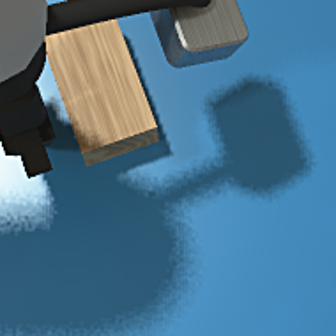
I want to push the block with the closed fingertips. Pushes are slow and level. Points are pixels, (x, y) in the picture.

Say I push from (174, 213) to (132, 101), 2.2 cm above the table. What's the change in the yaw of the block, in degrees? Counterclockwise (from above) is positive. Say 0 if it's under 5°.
14

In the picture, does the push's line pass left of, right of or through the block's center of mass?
Right of it

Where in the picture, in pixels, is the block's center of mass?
(99, 89)

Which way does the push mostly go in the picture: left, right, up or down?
up
